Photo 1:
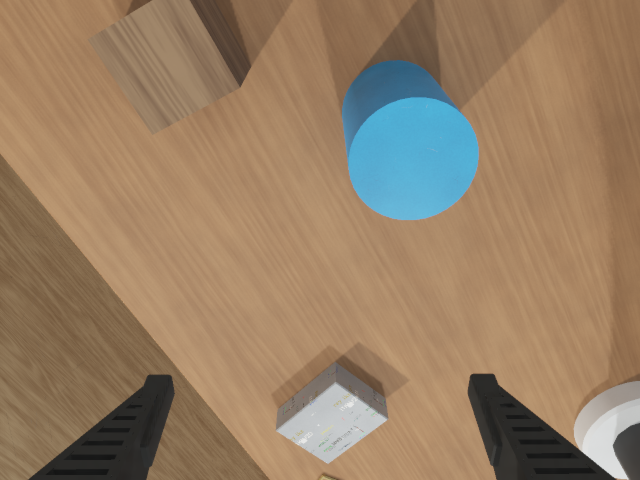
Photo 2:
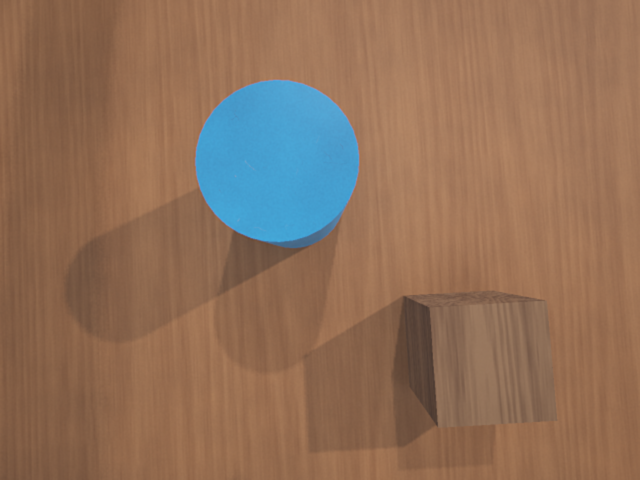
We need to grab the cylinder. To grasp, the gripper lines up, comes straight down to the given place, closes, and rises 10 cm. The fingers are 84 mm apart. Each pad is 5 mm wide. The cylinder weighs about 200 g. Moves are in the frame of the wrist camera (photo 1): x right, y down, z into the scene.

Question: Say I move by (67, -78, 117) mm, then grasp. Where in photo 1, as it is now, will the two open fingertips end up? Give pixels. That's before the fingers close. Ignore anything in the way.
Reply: (371, 164) and (541, 164)

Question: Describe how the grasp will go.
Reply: A finger hits the cylinder on the way in.
